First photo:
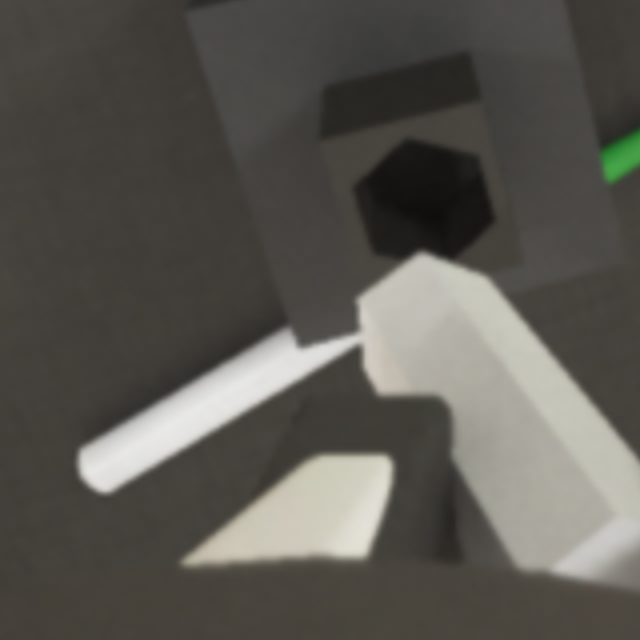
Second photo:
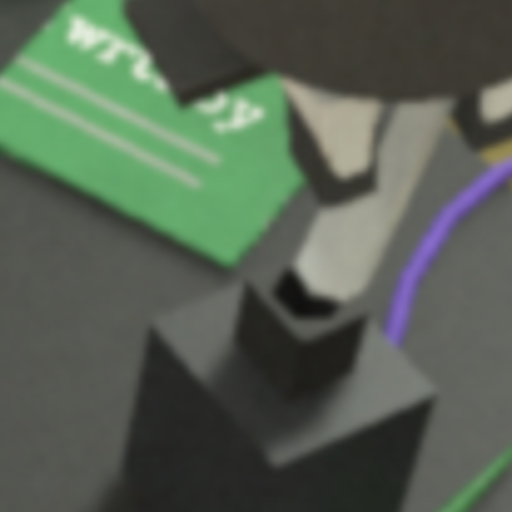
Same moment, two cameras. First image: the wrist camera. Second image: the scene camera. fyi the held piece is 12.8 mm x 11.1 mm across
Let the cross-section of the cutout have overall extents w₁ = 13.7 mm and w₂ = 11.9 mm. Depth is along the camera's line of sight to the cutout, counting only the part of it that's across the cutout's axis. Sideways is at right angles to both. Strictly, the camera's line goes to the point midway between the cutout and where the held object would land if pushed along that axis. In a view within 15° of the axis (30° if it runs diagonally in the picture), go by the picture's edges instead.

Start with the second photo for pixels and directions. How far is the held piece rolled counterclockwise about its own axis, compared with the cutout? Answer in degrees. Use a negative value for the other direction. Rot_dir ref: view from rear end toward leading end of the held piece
-10.9
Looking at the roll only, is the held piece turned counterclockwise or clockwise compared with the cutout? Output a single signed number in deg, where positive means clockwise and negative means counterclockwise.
10.9
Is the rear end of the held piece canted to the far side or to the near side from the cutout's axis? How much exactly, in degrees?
8.6° to the far side
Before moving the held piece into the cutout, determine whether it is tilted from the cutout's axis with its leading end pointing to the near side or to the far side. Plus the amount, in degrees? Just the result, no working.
8.6° to the near side
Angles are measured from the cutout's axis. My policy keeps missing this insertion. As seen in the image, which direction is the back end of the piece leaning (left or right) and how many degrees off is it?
Right, 8.0 degrees
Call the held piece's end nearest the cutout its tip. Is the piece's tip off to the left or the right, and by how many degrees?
The left, 8.0°
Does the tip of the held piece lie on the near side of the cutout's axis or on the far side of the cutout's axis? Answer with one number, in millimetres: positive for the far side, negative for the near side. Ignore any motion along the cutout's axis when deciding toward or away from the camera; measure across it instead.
-5.4
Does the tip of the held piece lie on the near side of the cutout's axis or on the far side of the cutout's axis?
near side
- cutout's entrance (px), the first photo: [425, 204]
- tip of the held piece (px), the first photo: [426, 322]
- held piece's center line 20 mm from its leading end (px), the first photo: [489, 415]
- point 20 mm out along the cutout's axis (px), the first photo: [434, 289]
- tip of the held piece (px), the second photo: [330, 275]
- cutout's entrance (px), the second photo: [307, 294]
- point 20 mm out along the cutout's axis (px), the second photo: [325, 223]
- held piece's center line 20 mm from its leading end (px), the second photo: [368, 196]
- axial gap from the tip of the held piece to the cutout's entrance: 12.7 mm
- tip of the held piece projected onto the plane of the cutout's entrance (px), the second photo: [319, 320]
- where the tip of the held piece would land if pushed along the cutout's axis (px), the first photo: [421, 266]
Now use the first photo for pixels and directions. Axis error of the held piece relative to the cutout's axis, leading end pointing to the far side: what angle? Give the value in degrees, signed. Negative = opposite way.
1.8
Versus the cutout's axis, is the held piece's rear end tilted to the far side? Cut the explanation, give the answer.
no
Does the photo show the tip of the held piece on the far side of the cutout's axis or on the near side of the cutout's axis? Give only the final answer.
far side
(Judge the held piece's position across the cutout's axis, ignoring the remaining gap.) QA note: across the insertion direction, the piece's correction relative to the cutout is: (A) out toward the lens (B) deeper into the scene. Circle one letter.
A
